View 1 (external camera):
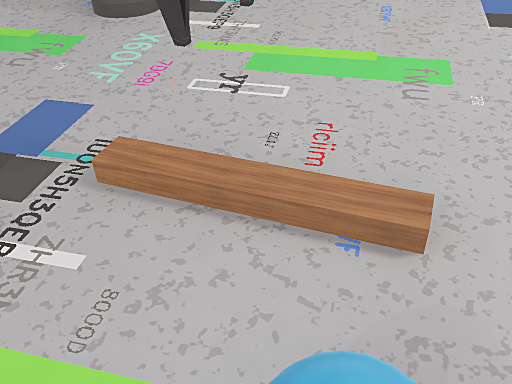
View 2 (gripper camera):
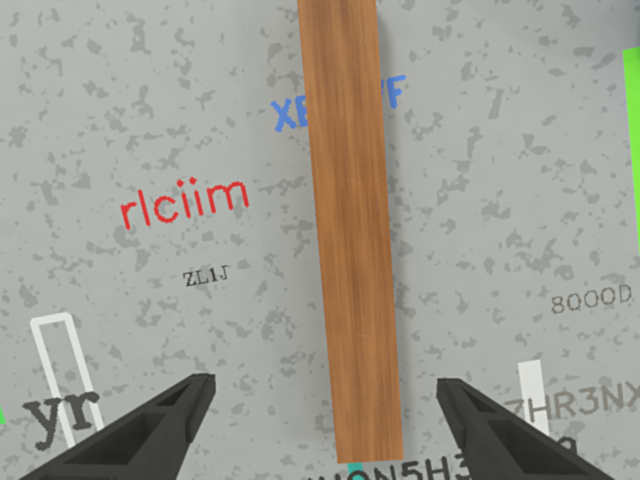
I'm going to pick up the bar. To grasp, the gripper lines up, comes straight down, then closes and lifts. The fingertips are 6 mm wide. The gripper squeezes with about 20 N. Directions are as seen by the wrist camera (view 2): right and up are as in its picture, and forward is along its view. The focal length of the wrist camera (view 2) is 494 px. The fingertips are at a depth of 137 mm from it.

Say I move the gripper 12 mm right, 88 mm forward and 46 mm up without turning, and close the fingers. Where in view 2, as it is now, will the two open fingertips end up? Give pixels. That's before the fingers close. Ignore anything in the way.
[282, 225] and [417, 227]

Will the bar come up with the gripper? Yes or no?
Yes

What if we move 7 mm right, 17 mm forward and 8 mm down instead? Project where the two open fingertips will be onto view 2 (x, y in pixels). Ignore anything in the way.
[248, 392] and [444, 396]

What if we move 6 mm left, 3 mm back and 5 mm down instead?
[192, 405] and [417, 409]
